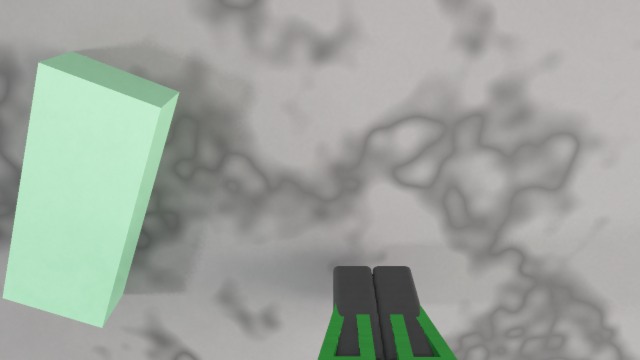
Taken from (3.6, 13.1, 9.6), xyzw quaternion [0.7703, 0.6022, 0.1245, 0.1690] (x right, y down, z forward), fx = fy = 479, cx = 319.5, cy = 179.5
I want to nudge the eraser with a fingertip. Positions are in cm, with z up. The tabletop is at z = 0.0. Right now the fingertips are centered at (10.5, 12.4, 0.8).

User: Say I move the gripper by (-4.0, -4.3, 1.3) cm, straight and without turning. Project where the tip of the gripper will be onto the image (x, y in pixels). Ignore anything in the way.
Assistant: (91, 212)

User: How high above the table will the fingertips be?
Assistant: 2.1 cm

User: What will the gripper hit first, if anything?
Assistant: Nothing
